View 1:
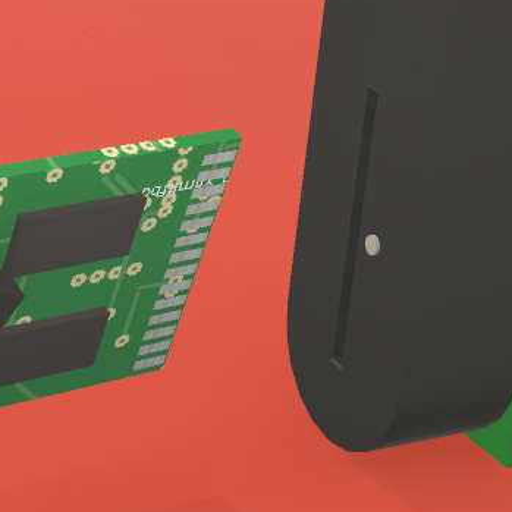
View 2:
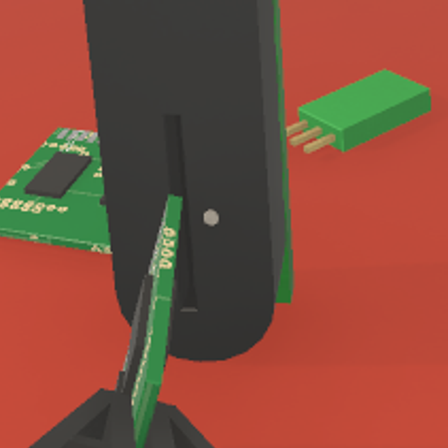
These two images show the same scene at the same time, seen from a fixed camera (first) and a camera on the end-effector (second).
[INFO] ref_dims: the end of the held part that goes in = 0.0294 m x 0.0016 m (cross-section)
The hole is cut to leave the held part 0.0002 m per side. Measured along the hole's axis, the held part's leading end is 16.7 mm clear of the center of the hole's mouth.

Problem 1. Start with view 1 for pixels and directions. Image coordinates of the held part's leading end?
(198, 252)

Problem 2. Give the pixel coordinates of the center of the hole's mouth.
(352, 228)

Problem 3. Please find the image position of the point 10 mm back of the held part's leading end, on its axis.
(110, 269)

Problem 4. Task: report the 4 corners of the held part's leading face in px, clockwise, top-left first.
(235, 127), (244, 137), (164, 368), (156, 358)

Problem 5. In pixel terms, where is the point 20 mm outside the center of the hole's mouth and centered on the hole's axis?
(175, 252)

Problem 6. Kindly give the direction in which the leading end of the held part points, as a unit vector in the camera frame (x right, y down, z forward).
[0.75, -0.14, 0.65]

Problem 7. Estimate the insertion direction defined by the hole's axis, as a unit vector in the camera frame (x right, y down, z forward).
[0.82, -0.09, 0.57]

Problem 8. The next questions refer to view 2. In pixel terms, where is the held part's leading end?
(148, 295)

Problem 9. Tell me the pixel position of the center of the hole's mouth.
(181, 215)

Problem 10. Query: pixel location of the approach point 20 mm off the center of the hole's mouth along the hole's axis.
(152, 306)

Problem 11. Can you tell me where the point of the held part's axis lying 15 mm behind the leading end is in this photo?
(138, 375)

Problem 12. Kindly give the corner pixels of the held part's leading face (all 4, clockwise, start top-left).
(169, 193), (182, 196), (129, 391), (117, 388)

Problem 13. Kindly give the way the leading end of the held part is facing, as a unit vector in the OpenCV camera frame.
[0.09, -0.39, 0.91]

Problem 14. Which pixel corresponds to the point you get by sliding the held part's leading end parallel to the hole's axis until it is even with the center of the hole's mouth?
(172, 221)

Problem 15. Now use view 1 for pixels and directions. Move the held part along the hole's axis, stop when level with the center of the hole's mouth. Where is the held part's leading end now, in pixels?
(345, 232)

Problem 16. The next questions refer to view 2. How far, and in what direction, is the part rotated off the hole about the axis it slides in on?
17 degrees clockwise

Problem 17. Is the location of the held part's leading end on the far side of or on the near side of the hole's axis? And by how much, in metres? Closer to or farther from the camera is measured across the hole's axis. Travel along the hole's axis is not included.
0.0012 m to the far side

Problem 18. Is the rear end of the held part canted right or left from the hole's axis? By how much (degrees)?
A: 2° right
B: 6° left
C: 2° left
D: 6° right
D

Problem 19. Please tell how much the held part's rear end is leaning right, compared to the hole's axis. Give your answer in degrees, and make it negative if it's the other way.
6

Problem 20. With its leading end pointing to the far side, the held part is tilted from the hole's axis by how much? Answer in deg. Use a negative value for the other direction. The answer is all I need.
2

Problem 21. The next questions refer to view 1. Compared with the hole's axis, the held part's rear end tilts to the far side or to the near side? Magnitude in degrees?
6° to the near side

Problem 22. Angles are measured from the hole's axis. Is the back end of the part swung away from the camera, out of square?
No

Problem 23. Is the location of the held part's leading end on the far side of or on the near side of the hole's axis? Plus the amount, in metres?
0.0014 m to the far side

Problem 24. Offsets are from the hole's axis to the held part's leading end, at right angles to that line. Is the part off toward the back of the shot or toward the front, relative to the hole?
Toward the back
